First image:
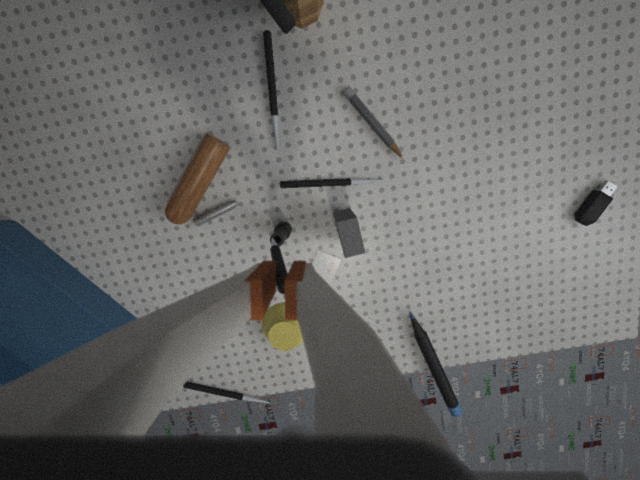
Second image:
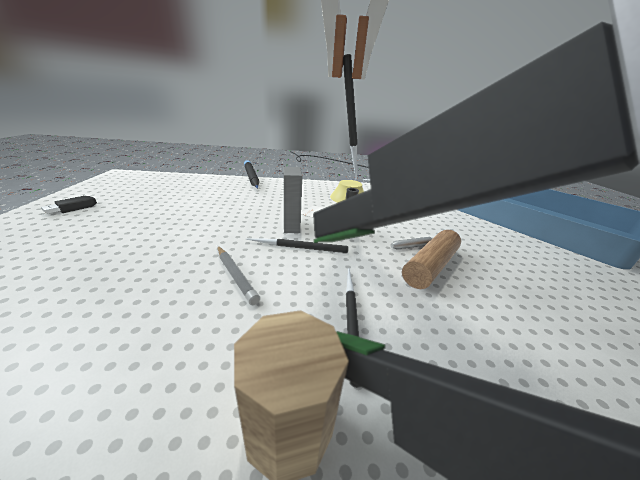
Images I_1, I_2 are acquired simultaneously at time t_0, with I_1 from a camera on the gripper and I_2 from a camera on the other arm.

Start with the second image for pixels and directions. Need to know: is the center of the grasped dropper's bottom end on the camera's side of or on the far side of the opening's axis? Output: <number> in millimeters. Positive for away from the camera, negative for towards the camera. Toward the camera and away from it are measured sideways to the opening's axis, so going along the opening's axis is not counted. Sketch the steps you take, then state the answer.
The second image: tip at (356, 179), opening at (352, 189)
The first image: tip at (272, 238), opening at (277, 239)
Let g be the gap along the axis, d the offset away from the second image's camera, and s the offset to the right in the second image
s ≈ 2.0 mm
In the second image it looks 10.7 mm out along the axis: 0.95 g + 0.3 d = 10.7
In the first image it looks 1.3 mm out along the axis: 0.27 g + 0.82 d + 0.51 s = 1.3
Solving: g = 12.4 mm, d = -3.8 mm
=> -3.8
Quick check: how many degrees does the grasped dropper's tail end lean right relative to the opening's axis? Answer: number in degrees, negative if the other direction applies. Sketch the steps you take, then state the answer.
Tip at (356, 179)
50 mm back along its center line: (352, 125)
If it were straight, that would be at (364, 124)
The difference has a component of 12.1 px left
At about 1.1 px/mm, that's 12.1 / 1.1 = 11.0 mm
Its tail end leans asin(11.0 / 50) = 13° that way, so its tip points right
=> -13
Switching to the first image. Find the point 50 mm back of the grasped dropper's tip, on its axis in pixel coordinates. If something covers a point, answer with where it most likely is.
(276, 256)
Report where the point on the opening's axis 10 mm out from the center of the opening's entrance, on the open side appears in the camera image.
(275, 242)
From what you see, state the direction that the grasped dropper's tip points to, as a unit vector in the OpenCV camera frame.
[-0.22, -0.25, 0.95]
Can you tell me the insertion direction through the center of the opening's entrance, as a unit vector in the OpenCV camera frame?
[0.00, -0.22, 0.97]
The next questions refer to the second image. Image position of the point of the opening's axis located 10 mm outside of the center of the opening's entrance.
(354, 180)
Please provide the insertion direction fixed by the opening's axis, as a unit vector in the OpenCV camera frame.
[-0.07, 0.86, 0.51]
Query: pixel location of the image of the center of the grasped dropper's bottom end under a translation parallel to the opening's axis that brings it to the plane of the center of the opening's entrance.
(354, 191)
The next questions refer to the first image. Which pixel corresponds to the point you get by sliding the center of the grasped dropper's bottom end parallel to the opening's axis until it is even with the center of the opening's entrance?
(274, 235)
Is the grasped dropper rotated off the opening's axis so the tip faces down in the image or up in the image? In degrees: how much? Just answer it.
up, 2°
